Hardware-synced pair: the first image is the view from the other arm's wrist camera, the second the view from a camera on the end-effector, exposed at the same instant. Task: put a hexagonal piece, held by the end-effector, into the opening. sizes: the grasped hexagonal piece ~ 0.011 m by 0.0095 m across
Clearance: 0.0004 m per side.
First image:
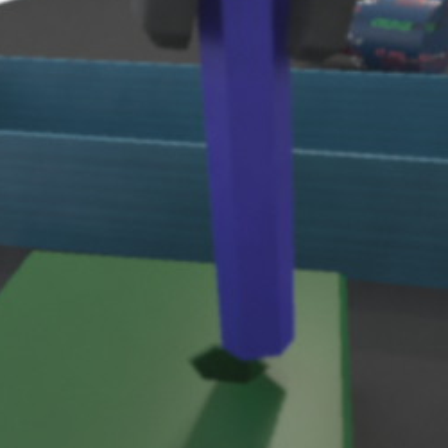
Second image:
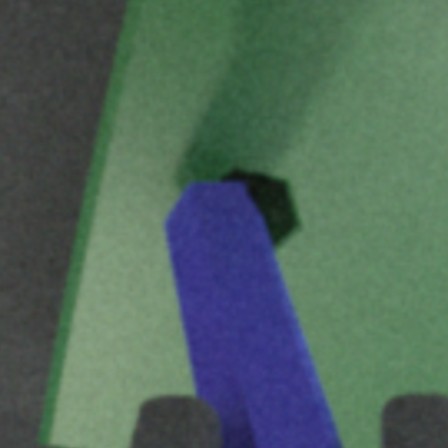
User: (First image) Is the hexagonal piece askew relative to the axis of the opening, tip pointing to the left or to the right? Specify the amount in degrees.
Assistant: right, 7°

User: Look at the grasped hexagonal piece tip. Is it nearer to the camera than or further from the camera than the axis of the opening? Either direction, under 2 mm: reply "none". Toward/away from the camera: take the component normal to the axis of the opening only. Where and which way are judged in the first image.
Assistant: none

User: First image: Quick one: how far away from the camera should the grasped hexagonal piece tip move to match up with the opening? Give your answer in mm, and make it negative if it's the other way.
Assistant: 0.8

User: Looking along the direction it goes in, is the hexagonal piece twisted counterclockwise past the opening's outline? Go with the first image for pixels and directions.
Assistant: Yes.

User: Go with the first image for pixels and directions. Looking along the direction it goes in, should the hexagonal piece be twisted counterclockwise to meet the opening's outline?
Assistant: No.
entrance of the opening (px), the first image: (228, 363)
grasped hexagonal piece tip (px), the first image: (257, 342)
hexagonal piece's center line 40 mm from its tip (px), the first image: (244, 52)
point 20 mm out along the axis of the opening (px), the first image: (236, 239)
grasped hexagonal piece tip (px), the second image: (213, 221)
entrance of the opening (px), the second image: (248, 216)
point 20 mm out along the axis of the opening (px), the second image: (255, 307)
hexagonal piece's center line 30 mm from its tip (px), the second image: (257, 383)
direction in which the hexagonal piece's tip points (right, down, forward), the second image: [-0.23, -0.56, 0.80]
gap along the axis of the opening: 4.3 mm
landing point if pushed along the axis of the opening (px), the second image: (213, 204)
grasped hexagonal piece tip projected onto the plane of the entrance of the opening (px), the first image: (255, 367)

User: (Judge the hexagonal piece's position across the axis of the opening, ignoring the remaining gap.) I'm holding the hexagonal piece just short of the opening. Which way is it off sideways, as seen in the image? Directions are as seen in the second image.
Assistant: Left.

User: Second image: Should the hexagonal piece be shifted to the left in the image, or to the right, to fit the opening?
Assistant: It should be shifted to the right.
